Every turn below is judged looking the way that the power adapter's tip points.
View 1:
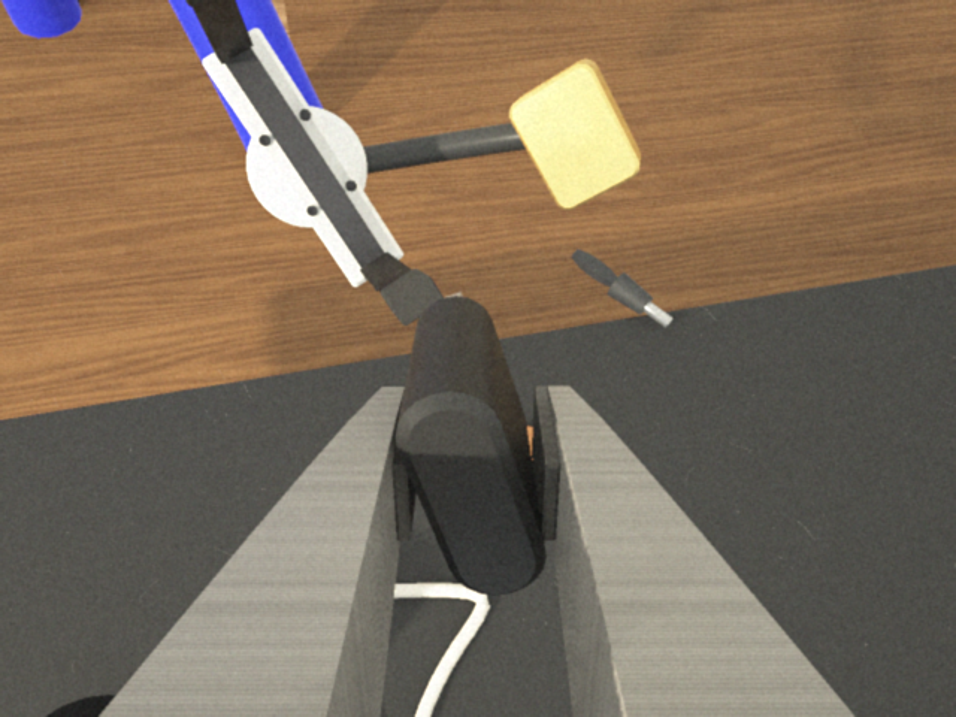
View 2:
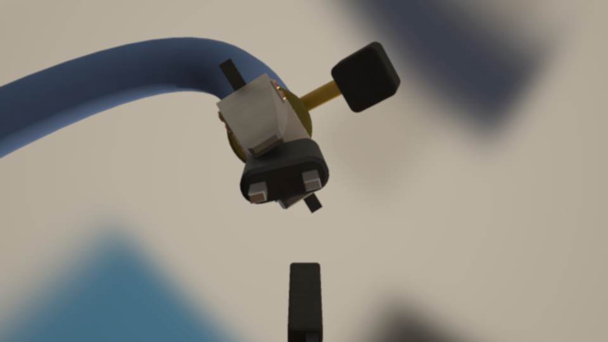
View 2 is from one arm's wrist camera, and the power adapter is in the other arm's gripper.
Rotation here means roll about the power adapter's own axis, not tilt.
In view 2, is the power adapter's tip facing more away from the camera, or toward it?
toward

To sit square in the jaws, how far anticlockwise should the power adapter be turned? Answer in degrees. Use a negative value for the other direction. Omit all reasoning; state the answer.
-18.3
